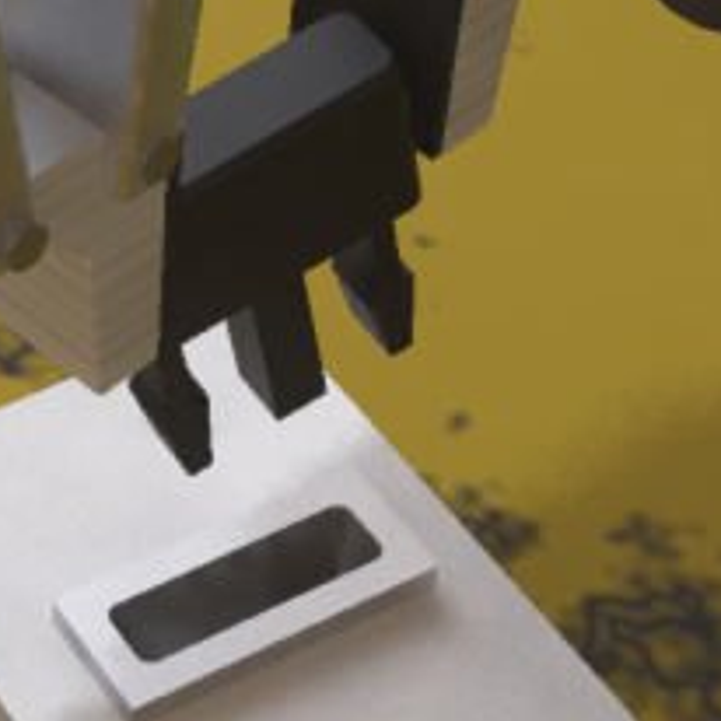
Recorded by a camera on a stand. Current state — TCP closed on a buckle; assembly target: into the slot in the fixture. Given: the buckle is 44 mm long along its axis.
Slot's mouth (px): (246, 582)
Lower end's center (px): (283, 386)
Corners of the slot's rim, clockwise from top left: (101, 610), (342, 500), (389, 554), (144, 668)
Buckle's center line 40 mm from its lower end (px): (228, 143)
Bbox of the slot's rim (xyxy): [101, 500, 389, 668]
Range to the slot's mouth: 30.9 cm
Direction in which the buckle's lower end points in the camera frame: [0.23, 0.61, 0.76]
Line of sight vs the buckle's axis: 35.6°
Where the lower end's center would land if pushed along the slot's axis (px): (264, 566)
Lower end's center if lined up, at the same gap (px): (264, 401)
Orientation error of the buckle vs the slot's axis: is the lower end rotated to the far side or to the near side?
Far side
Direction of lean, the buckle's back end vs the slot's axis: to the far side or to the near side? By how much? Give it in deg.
Near side, 8.6°
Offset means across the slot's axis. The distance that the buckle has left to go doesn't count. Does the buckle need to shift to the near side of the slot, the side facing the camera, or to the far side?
near
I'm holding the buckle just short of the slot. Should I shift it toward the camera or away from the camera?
I should shift it toward the camera.
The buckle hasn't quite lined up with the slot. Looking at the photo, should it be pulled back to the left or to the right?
It should be pulled back to the left.
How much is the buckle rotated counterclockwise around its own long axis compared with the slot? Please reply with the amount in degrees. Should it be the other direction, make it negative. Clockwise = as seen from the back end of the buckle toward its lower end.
-1.1
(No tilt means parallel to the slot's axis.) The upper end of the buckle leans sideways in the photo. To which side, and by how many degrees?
Left, 10.7°
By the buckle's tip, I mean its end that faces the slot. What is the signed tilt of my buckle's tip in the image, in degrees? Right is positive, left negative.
10.7°
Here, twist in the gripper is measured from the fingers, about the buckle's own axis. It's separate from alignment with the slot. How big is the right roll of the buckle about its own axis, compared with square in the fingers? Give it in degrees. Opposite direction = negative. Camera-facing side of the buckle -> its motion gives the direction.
-14.9
